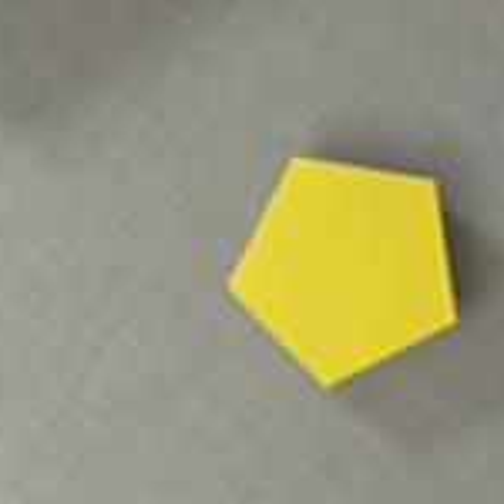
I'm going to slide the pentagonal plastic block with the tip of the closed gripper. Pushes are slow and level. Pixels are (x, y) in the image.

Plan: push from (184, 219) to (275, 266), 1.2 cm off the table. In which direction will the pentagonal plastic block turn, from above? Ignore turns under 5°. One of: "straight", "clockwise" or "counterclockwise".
counterclockwise
